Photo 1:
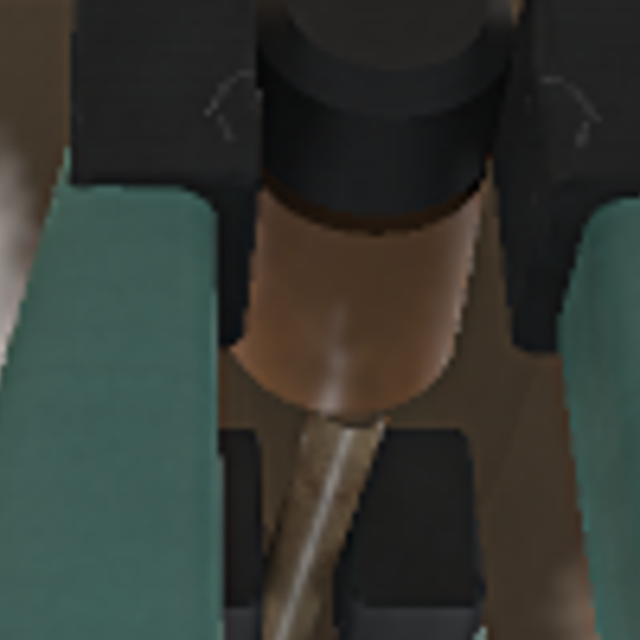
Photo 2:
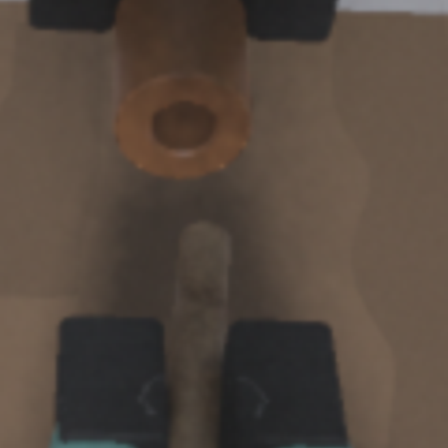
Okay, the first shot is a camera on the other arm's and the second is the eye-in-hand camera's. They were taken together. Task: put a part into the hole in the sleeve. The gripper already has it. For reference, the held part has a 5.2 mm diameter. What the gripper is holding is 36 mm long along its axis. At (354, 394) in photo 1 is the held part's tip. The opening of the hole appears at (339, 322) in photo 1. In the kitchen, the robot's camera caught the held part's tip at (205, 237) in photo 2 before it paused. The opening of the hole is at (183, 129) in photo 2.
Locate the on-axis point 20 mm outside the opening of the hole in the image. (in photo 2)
(188, 265)
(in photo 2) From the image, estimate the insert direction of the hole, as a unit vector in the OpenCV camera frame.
[0.02, -0.80, 0.59]
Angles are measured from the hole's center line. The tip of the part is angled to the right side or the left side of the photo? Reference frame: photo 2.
It is angled to the right side.
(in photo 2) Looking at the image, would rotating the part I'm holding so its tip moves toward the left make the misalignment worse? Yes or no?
No
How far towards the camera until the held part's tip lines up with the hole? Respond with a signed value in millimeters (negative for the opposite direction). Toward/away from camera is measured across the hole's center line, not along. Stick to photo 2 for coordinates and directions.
3.7
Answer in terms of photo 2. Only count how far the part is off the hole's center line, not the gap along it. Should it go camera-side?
Yes.
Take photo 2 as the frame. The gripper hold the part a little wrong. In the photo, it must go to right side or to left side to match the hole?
Left side
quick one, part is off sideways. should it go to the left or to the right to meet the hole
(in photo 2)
to the left
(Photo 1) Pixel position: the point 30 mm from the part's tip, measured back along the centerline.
(288, 597)
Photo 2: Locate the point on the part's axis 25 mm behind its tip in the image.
(191, 435)
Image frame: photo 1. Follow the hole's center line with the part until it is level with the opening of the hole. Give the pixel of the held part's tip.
(371, 282)
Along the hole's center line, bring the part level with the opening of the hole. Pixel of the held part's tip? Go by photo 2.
(201, 154)
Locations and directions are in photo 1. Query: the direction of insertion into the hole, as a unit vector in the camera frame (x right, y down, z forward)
[0.02, -0.65, -0.76]
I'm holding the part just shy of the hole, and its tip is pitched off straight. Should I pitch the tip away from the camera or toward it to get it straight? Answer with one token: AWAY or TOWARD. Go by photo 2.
AWAY
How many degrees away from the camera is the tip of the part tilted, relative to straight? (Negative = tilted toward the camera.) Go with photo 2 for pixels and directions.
-3°
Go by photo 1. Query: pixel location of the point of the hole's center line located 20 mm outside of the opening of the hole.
(314, 494)
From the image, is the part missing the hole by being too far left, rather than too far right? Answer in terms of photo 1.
No
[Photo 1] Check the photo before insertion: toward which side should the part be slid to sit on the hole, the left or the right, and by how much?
The left, 1.7 mm
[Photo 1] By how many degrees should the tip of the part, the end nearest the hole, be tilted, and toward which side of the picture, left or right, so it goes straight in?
5° to the left
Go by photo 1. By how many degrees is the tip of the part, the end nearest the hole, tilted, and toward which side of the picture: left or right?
5° to the right
